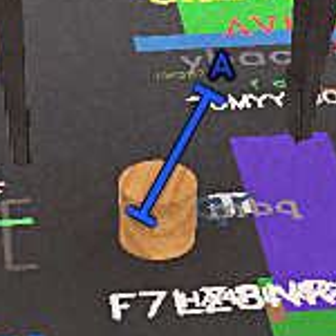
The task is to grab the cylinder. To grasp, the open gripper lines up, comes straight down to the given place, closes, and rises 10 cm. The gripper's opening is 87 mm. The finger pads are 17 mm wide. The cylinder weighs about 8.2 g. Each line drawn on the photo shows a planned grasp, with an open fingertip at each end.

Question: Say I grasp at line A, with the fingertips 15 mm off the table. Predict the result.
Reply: A finger hits the cylinder on the way in.
